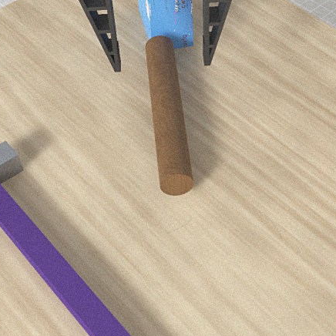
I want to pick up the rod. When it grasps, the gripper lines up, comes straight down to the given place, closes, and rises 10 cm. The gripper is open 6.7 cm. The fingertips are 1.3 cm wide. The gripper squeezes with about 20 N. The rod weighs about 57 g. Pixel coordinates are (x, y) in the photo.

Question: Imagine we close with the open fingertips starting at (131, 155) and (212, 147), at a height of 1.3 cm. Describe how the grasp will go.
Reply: It's held firmly, and lifts cleanly.
